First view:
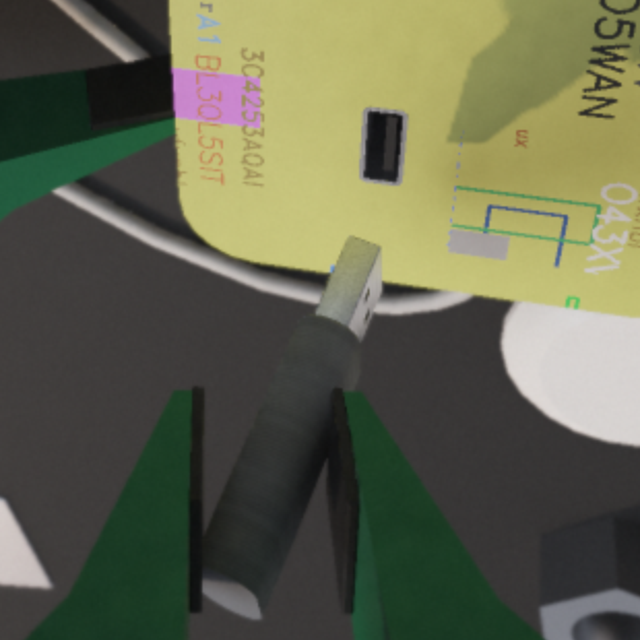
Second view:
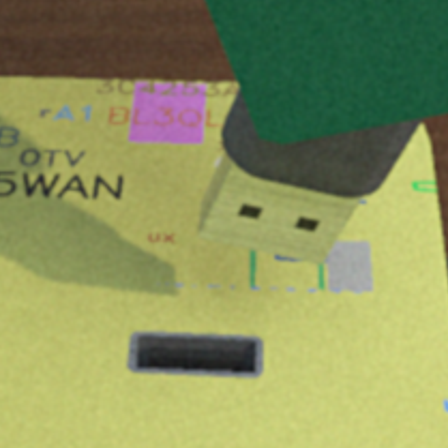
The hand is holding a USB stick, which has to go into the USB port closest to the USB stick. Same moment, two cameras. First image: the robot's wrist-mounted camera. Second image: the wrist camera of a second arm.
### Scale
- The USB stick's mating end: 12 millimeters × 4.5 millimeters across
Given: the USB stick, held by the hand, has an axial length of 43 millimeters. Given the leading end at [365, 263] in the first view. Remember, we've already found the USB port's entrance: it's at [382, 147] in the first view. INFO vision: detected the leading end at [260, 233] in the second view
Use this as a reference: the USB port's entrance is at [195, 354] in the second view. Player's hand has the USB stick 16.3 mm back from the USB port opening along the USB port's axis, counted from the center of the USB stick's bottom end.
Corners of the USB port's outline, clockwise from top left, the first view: [367, 110], [403, 114], [397, 182], [363, 178]
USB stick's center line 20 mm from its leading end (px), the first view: [307, 401]
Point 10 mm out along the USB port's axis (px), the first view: [374, 196]
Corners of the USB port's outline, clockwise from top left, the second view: [136, 335], [256, 340], [256, 373], [133, 368]
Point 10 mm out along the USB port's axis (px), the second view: [197, 280]
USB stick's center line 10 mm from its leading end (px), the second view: [294, 169]
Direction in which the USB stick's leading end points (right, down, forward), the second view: [-0.20, 0.54, 0.82]
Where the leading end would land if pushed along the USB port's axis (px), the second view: [253, 358]
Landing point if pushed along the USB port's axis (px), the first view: [379, 178]
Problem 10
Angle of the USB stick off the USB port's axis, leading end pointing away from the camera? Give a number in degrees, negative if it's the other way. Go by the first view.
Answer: -16
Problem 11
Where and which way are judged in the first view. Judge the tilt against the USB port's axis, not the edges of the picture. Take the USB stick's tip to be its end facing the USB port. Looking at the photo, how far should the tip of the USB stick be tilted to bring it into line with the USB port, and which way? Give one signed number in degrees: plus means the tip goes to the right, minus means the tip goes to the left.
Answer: -12°
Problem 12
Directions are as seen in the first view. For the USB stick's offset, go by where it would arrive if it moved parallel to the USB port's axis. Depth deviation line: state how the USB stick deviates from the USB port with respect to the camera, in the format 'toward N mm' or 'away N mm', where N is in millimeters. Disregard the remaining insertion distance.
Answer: away 6 mm
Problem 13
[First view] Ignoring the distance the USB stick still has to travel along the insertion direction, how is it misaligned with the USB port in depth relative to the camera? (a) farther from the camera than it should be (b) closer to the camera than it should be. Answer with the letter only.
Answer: a
